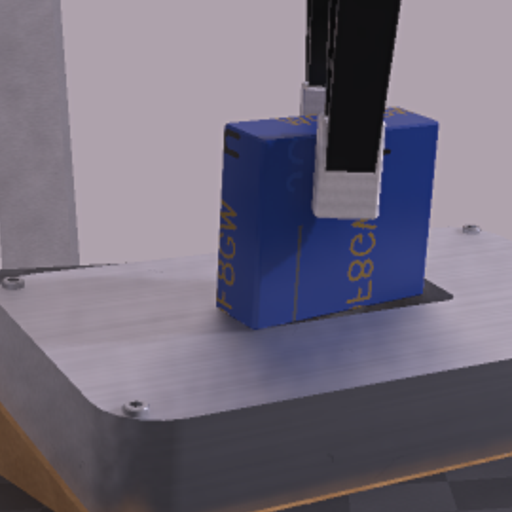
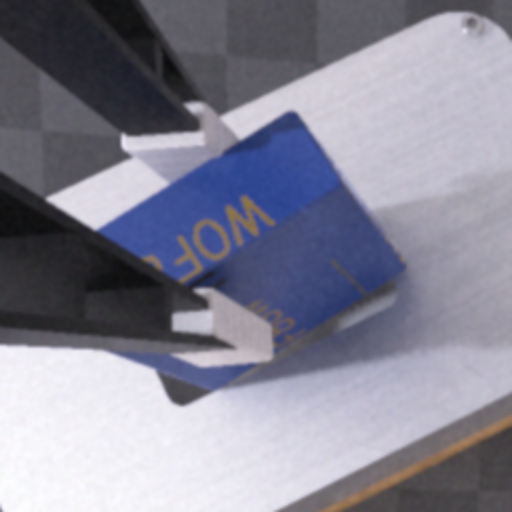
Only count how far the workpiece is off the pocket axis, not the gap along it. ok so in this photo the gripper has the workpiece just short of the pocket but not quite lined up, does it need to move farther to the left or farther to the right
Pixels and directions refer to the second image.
farther to the left
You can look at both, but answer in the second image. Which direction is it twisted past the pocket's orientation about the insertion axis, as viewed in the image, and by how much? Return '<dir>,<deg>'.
counterclockwise,7
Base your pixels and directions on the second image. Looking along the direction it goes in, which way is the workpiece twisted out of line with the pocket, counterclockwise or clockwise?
It's twisted 7° counterclockwise out of line.
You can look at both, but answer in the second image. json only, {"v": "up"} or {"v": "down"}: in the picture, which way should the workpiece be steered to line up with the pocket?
{"v": "down"}
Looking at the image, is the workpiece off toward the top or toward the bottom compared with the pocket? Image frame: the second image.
It's off toward the top of the image.
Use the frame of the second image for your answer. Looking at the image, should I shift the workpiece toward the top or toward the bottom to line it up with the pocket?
Shift it toward the bottom of the image.
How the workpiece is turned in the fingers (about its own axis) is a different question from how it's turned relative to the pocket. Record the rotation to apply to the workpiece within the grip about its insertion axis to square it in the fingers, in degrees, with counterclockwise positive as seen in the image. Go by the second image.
-29°
